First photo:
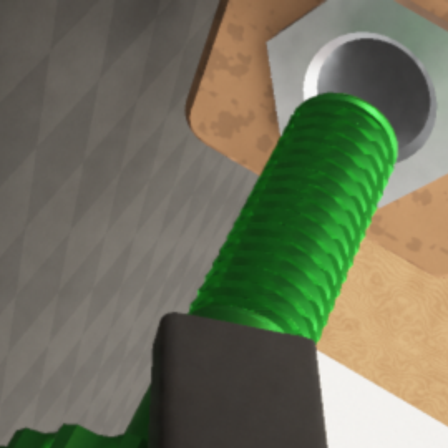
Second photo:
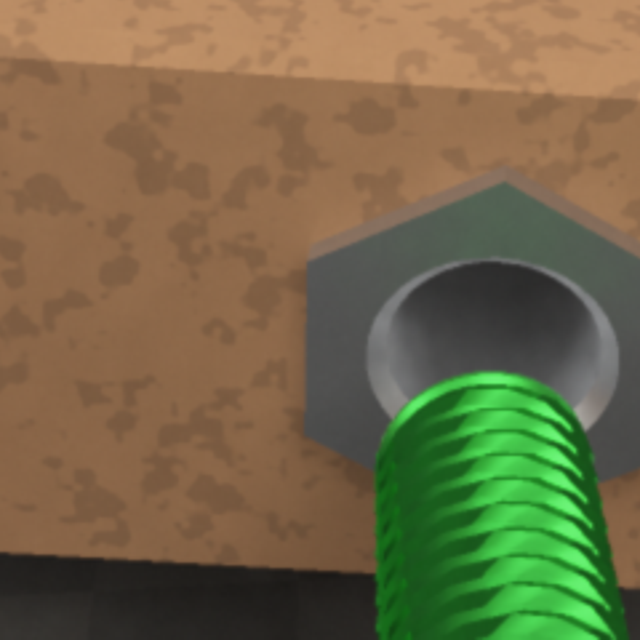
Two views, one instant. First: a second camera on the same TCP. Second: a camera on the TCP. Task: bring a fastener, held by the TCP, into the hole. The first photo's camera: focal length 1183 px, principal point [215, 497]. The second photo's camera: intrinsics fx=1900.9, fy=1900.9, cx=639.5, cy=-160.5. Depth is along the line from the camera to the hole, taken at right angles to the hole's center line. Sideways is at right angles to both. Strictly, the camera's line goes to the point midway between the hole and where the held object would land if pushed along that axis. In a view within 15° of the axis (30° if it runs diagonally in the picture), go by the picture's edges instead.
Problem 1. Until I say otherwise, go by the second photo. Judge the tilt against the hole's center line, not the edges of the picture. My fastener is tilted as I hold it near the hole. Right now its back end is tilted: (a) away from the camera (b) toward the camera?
b
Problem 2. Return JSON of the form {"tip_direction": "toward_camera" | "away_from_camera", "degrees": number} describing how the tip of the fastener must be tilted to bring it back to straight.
{"tip_direction": "toward_camera", "degrees": 7}
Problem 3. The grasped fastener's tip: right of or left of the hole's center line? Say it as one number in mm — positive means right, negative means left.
-0.1
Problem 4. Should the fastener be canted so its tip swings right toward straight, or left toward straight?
Right
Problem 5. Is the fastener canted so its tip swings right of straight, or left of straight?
Left
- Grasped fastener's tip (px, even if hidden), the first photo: [343, 139]
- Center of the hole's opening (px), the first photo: [369, 101]
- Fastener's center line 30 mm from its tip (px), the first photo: [270, 292]
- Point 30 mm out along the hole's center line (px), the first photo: [288, 209]
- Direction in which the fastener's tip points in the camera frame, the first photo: [0.35, -0.78, 0.52]
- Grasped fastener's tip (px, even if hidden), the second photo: [482, 459]
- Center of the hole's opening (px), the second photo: [493, 362]
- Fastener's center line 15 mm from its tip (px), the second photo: [498, 600]
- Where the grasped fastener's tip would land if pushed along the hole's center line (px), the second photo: [492, 358]
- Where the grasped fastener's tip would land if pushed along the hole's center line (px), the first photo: [371, 102]
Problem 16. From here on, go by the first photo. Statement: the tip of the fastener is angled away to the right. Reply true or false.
false
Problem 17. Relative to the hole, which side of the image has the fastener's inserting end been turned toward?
Left
